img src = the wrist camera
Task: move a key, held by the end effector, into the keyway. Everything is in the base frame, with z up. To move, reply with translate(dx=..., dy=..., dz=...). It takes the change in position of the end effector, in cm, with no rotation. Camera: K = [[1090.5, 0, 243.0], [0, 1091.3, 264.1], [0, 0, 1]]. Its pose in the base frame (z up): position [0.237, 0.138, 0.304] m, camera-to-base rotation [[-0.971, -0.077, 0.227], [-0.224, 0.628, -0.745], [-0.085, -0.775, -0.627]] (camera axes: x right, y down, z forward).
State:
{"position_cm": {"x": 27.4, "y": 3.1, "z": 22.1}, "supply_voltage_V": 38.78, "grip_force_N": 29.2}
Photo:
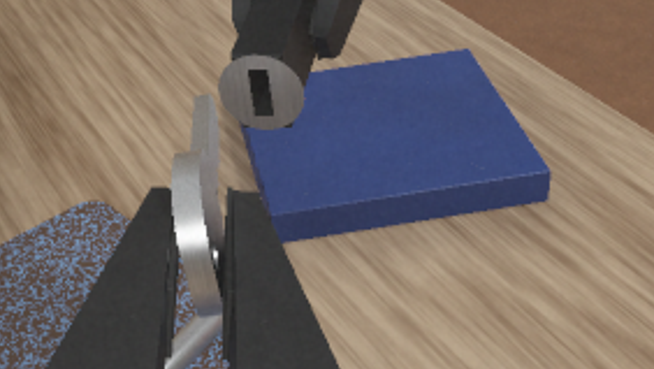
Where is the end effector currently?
{"x": 27.4, "y": 3.1, "z": 22.1}

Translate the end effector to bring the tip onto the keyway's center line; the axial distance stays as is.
translate(dx=-0.7, dy=0.0, dz=-0.1)
